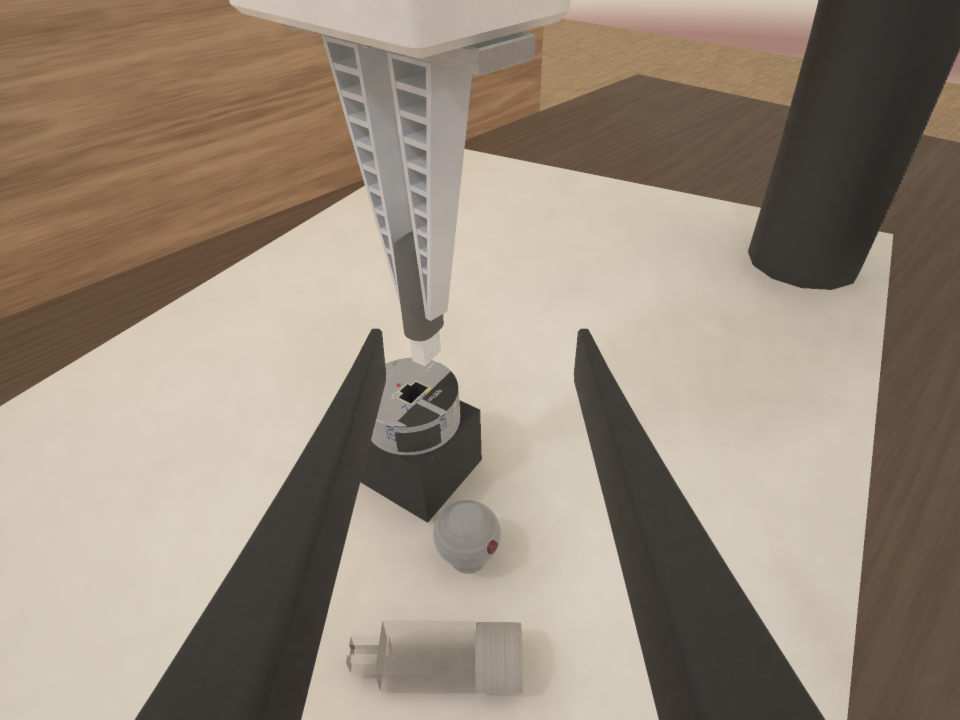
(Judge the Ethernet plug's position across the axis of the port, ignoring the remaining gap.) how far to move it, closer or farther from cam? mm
closer, 1 mm

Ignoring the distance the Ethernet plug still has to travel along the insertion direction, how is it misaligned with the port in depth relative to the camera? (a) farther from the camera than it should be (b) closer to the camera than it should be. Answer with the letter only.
a

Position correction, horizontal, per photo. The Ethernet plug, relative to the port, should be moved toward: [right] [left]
Left

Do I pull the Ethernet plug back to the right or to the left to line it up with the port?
left
